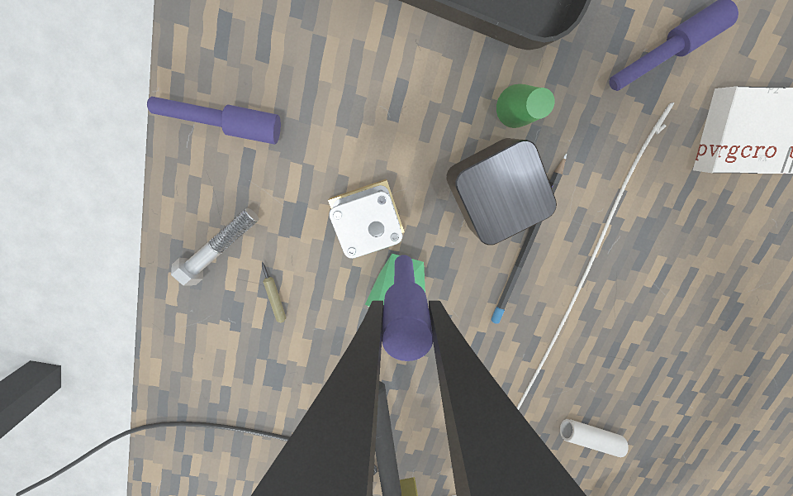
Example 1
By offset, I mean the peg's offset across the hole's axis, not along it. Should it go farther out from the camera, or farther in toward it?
Farther in toward the camera, 11 mm.
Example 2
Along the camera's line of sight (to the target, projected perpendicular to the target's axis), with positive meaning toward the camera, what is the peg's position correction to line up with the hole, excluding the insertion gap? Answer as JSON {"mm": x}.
{"mm": 11}
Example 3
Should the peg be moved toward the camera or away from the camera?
toward the camera
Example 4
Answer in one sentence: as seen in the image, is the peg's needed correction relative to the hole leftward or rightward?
Its needed correction is leftward.
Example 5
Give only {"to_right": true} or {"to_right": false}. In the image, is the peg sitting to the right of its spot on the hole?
{"to_right": true}
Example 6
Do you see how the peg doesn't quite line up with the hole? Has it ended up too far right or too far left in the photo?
It's ended up too far right.
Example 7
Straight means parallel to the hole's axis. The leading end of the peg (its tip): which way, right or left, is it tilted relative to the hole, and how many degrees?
Right, 4°
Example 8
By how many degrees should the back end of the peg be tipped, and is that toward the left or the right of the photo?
4°, toward the right.
